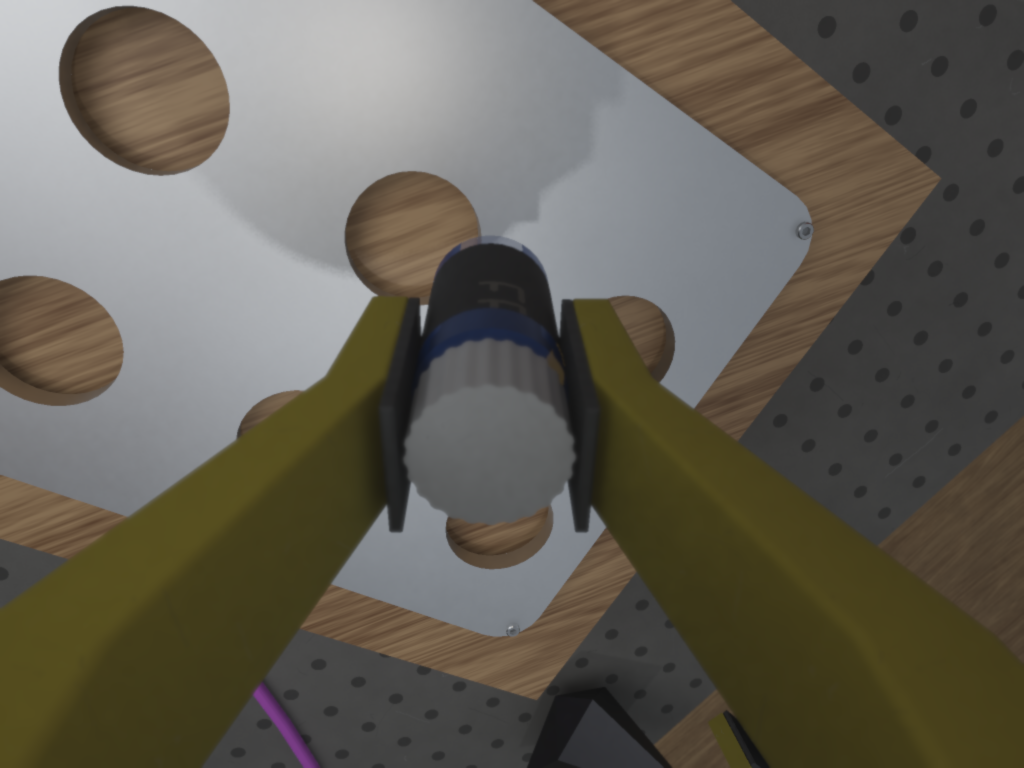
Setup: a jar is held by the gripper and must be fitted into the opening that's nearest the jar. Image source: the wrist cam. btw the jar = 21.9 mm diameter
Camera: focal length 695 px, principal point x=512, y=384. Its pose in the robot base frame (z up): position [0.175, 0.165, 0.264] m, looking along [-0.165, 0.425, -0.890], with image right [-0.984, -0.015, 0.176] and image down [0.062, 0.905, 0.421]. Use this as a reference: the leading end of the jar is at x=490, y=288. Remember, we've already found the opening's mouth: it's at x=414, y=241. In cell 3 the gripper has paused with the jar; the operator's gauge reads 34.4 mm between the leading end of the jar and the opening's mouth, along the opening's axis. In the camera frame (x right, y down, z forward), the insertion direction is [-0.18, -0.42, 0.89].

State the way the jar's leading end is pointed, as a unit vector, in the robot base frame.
[-0.15, -0.08, -0.99]
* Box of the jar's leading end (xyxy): [444, 243, 537, 330]
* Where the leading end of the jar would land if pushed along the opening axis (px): x=469, y=244
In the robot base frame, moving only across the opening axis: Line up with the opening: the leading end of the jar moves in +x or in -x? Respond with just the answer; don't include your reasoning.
+x
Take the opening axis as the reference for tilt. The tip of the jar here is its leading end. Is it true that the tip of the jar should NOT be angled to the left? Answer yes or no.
no
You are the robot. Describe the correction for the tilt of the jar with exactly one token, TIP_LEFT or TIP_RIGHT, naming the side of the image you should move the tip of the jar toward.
TIP_LEFT
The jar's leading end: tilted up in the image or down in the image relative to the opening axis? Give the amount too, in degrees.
Up, 4°
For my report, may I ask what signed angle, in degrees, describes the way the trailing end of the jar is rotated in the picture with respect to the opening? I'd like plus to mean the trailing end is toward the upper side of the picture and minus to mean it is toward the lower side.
-4°
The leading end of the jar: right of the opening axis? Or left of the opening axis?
Right
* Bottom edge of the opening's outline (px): x=418, y=305
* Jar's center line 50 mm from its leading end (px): x=489, y=433
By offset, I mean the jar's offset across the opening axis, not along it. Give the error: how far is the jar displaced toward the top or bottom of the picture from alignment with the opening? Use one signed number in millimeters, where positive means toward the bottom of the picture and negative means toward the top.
+1.3 mm
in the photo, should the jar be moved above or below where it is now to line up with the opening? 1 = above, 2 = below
1
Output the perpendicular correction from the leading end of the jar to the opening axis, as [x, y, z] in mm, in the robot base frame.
[12.7, -1.1, 0.0]
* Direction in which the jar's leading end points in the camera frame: [-0.02, -0.49, 0.87]
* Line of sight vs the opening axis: 14°
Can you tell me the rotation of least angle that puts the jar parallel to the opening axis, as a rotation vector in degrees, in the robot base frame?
[4, -9, 0]
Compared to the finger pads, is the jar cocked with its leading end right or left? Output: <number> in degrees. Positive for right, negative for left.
0
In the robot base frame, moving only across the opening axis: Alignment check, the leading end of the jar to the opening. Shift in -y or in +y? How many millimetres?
-y, 1.1 mm
